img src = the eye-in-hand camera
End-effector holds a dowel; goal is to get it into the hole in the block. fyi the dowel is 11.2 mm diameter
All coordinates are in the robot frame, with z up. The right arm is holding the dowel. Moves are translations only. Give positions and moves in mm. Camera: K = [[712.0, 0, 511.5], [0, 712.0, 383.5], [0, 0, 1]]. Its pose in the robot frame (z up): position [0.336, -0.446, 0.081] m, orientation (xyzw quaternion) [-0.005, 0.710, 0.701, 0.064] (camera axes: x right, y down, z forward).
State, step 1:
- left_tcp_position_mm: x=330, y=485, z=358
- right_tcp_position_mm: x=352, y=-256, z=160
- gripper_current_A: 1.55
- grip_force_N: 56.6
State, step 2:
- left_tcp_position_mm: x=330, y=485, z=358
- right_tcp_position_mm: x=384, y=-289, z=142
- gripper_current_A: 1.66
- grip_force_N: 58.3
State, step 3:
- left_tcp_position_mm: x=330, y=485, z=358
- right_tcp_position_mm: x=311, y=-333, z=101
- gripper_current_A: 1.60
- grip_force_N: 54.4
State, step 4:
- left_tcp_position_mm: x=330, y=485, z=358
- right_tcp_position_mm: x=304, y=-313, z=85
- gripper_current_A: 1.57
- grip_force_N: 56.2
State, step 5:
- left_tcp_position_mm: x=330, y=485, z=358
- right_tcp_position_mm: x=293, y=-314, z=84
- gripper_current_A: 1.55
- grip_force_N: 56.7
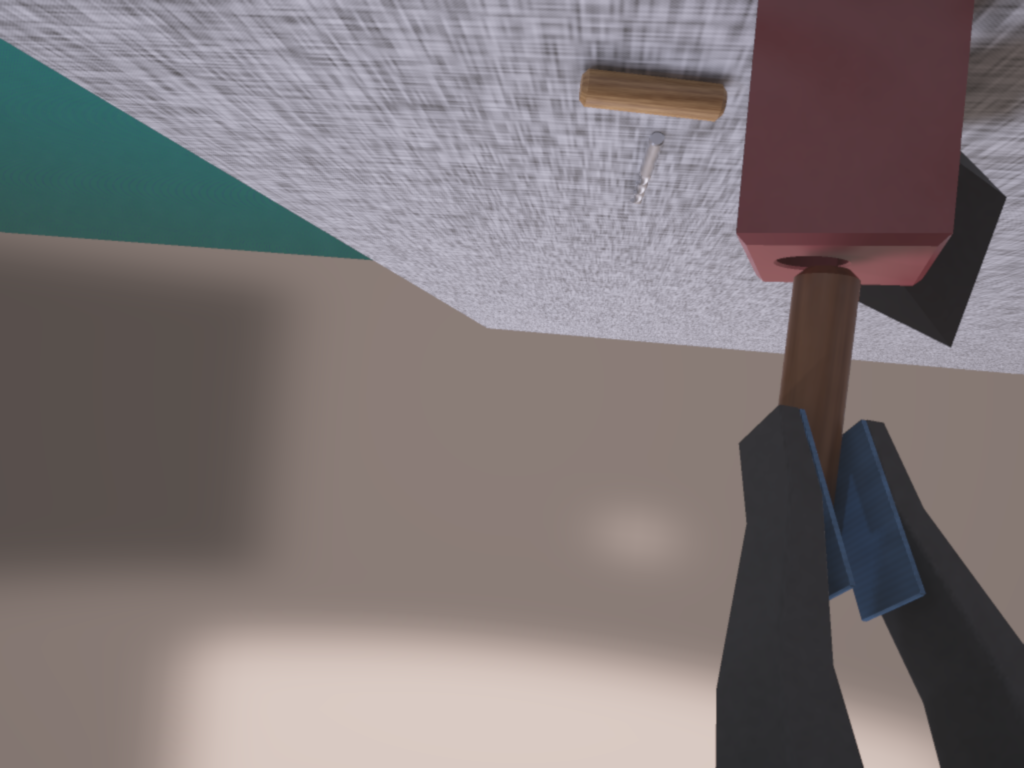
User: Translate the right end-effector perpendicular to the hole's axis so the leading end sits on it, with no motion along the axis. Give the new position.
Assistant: x=294, y=-309, z=84
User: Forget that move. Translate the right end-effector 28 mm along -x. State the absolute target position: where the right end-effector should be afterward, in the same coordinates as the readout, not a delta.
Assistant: x=265, y=-314, z=84
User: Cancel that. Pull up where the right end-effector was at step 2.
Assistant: x=384, y=-289, z=142
